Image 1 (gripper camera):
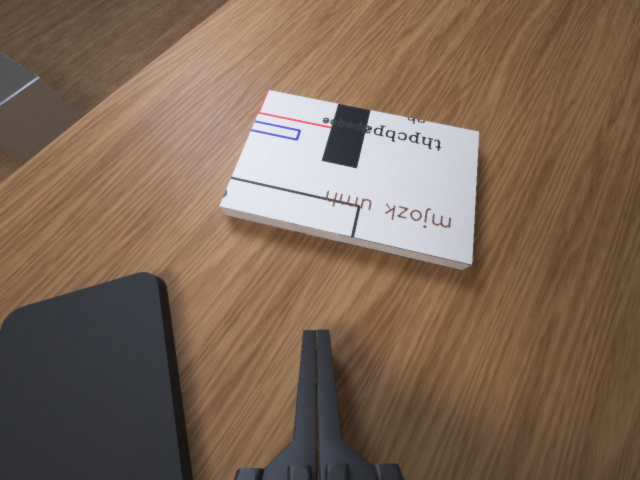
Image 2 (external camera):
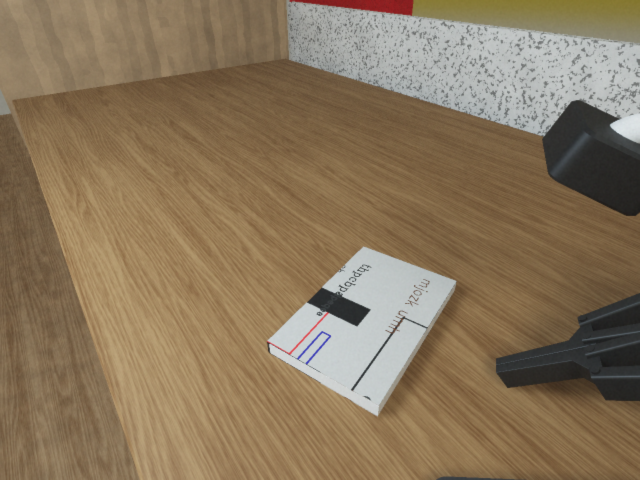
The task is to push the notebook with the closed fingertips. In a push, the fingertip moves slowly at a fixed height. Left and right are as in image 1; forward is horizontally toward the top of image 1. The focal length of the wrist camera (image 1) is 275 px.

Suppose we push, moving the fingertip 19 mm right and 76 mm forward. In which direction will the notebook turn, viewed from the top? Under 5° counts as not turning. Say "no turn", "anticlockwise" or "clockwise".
no turn

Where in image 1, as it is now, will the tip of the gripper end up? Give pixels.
(349, 200)

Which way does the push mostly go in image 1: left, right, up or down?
up

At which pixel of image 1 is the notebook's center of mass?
(356, 172)

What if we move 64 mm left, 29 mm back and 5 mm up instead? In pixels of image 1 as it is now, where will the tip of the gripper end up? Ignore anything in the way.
(163, 414)

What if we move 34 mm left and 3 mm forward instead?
(244, 334)

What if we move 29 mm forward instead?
(316, 281)
